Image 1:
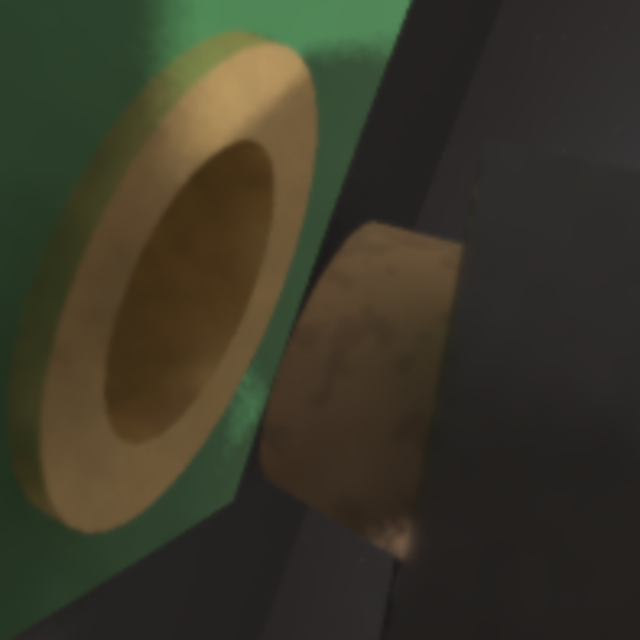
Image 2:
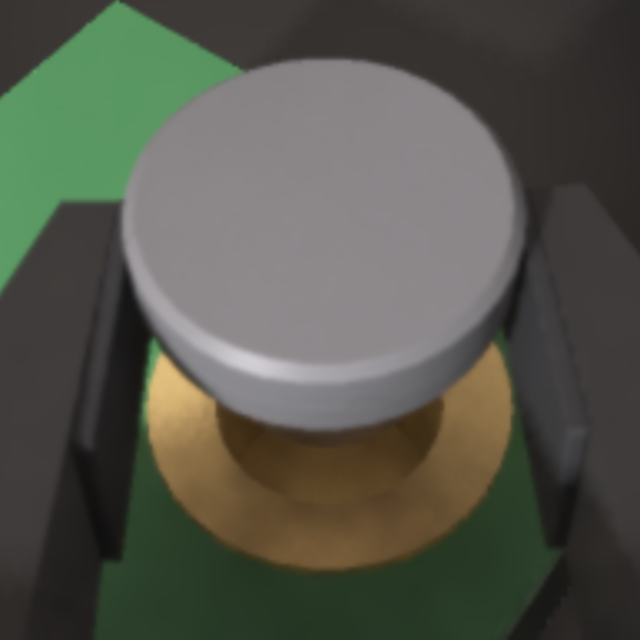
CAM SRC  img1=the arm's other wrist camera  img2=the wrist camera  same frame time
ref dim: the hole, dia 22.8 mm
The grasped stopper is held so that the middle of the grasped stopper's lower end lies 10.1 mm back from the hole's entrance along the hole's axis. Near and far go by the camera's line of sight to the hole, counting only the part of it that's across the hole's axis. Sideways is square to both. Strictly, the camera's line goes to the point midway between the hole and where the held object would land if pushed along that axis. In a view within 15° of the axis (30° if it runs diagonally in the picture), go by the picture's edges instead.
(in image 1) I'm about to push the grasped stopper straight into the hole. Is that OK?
Yes. It's lined up and straight, so push it straight in.
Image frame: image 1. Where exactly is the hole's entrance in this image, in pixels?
(196, 294)
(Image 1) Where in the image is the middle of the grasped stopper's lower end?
(326, 352)
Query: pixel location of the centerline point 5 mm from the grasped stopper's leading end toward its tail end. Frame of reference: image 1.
(394, 381)
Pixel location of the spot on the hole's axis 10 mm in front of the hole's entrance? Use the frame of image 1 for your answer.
(324, 352)
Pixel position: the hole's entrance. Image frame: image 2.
(329, 402)
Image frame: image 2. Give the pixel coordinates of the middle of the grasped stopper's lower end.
(328, 358)
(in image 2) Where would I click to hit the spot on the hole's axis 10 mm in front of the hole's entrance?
(328, 358)
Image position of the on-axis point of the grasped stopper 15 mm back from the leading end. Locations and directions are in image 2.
(325, 278)
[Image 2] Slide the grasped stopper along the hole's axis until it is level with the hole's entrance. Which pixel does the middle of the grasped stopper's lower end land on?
(329, 401)
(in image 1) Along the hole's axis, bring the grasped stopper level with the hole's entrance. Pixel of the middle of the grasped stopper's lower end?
(196, 294)
